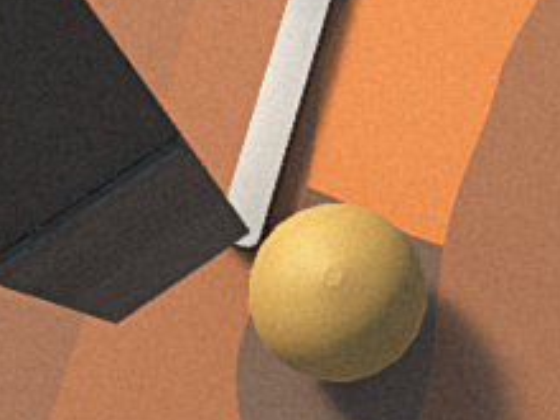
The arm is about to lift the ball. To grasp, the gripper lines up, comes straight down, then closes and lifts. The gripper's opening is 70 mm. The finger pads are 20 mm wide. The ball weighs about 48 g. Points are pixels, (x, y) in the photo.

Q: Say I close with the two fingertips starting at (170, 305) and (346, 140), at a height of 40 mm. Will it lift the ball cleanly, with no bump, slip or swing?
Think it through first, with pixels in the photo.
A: Way in: clear.
The fingers overlap it by 5 mm from their tips.
They meet a corner or a slope.
That's too steep for friction to hold.
Answer: No.
